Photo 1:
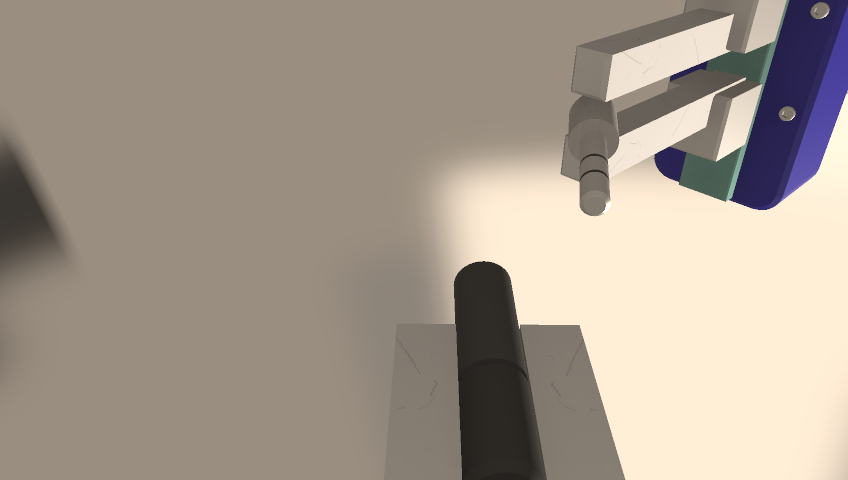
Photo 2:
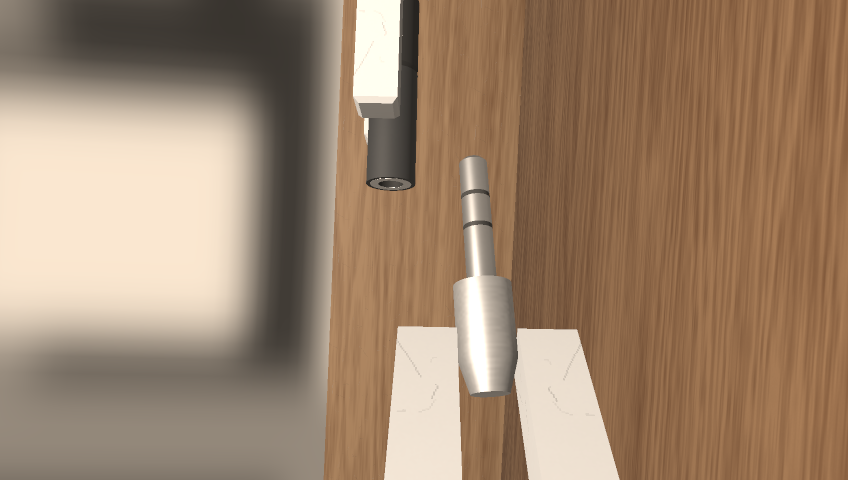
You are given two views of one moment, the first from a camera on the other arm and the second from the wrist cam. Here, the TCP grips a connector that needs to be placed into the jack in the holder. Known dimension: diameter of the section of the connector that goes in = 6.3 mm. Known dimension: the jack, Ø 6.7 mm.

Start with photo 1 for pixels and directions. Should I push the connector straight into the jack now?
Not yet. Tilt the connector's back end 11° left, pivoting on its tip. Move the connector 27.5 mm left and 12.9 mm away from the camera. Then guide it straight in.
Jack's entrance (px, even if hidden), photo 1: (482, 284)
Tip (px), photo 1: (594, 205)
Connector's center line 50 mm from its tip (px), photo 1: (592, 108)
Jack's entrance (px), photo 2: (390, 184)
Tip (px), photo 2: (472, 160)
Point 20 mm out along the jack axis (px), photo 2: (388, 258)
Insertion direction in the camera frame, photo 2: [0.02, -0.98, 0.20]
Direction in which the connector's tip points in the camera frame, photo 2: [-0.04, -0.93, 0.38]
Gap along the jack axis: 0.6 mm
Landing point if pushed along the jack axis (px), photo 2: (472, 157)
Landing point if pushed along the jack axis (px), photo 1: (595, 207)
